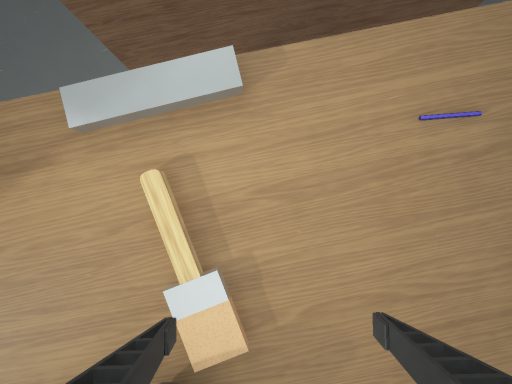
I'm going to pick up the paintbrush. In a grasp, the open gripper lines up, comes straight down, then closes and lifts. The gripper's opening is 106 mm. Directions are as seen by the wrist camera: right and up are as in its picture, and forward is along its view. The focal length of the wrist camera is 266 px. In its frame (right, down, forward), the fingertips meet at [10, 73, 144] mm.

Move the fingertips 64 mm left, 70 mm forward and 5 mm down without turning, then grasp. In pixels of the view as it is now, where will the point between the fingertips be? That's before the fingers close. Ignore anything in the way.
[189, 289]

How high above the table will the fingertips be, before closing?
16 mm

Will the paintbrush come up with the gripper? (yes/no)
no

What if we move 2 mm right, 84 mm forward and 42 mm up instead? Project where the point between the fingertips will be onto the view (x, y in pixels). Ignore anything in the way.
[270, 227]

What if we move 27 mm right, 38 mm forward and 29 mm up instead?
[310, 256]

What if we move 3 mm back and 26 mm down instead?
[275, 377]

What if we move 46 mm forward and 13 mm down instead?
[270, 312]

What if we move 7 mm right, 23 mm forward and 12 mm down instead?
[282, 327]

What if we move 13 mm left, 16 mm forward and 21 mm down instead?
[251, 348]

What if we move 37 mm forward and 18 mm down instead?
[271, 325]

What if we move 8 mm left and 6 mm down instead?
[259, 337]
